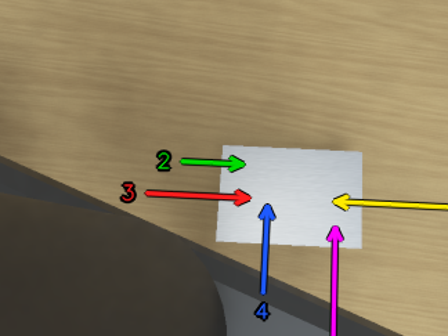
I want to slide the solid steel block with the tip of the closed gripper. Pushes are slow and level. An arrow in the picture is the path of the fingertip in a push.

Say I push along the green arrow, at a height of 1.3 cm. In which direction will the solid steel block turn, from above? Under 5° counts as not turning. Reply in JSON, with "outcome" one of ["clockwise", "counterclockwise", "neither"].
{"outcome": "clockwise"}
